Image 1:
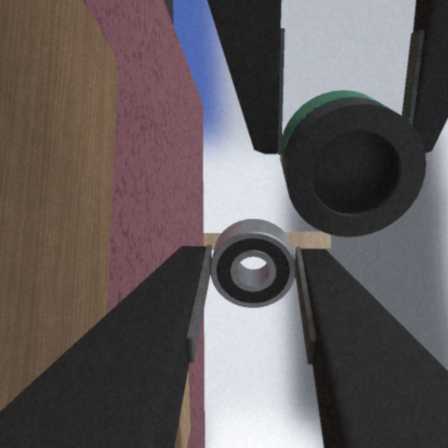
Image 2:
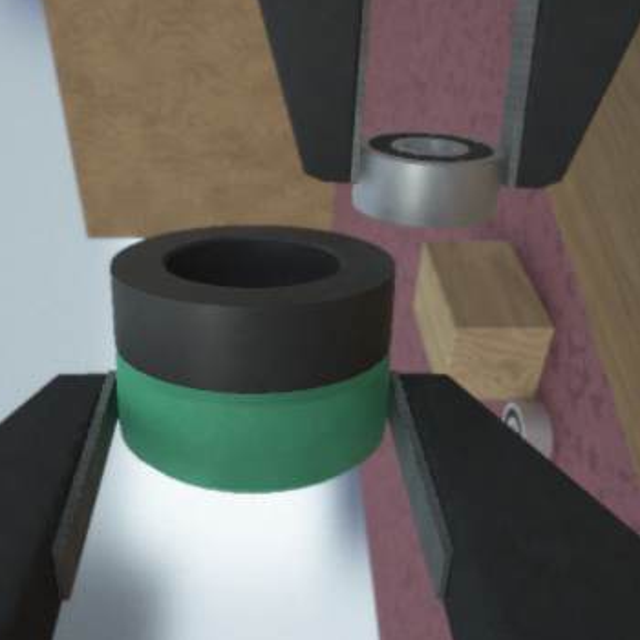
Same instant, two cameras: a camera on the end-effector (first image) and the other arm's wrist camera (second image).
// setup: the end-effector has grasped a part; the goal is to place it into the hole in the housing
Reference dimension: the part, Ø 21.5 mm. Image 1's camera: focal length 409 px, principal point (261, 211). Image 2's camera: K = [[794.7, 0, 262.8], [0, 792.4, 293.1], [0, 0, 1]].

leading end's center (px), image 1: (253, 255)
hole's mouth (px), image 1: (356, 175)
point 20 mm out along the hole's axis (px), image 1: (379, 207)
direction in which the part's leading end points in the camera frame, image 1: [-0.01, -0.34, 0.94]
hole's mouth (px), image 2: (253, 258)
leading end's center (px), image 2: (423, 205)
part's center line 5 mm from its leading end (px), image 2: (426, 173)
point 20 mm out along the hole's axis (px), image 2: (253, 96)
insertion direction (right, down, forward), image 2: [0.00, 0.95, 0.33]
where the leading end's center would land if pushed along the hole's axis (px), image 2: (422, 217)
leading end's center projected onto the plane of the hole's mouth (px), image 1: (253, 252)
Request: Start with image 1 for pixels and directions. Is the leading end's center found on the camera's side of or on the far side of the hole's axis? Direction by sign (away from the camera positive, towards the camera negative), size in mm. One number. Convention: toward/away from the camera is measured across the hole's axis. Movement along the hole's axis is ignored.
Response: +13.4
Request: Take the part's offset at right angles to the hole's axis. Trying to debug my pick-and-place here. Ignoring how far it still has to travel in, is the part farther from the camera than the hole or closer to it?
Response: Farther
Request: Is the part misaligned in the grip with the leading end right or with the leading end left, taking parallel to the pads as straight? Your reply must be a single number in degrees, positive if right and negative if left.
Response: 0
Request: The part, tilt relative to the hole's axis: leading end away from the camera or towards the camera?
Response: away
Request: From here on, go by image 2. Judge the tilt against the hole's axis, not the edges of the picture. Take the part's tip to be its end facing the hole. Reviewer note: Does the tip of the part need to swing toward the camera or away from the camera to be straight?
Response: The tip needs to swing 5° toward the camera.
